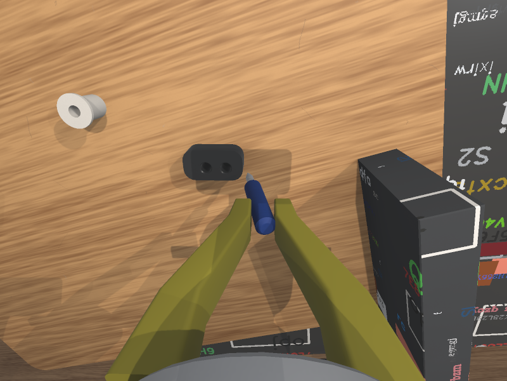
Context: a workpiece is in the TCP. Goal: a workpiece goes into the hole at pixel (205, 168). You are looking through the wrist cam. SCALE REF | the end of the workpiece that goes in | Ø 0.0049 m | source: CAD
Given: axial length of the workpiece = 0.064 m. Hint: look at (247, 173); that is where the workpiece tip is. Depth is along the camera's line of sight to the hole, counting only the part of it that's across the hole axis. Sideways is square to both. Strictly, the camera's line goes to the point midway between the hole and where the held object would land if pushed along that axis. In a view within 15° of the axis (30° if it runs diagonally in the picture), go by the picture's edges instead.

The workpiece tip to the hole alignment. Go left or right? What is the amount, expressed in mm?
28.9 mm left

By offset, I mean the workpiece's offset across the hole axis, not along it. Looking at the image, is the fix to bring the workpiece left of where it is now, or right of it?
The fix is to bring it left.

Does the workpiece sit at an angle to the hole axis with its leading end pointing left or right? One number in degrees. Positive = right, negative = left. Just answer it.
-11

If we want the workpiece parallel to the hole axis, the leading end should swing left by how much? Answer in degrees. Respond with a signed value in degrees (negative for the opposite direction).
-11
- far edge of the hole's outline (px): (204, 172)
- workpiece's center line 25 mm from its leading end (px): (253, 190)
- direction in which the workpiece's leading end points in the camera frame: [-0.16, -0.47, 0.87]
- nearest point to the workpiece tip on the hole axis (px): (203, 172)
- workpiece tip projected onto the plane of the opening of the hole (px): (248, 169)
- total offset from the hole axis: 30.6 mm
